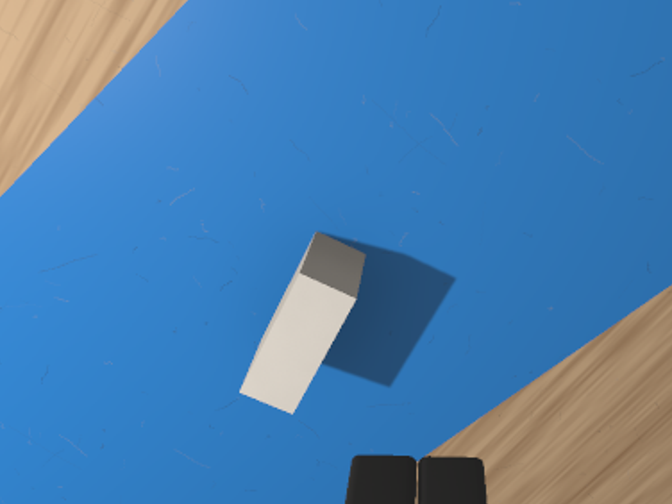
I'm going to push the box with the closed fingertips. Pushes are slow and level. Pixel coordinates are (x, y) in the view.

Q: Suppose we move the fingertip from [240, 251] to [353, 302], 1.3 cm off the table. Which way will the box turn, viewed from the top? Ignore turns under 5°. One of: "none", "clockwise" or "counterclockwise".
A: clockwise
